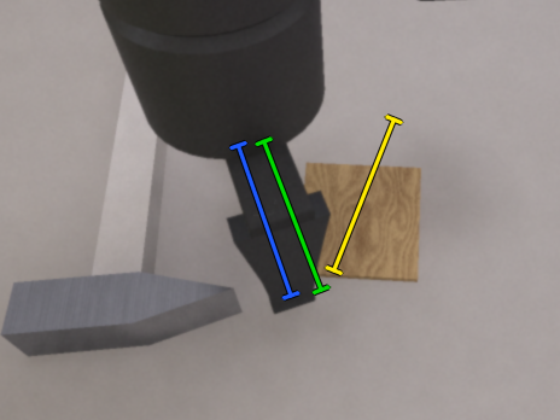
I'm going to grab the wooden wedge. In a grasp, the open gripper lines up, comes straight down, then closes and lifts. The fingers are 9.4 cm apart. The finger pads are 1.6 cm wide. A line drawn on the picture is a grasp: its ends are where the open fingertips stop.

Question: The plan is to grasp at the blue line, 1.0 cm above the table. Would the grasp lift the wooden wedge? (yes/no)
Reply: no
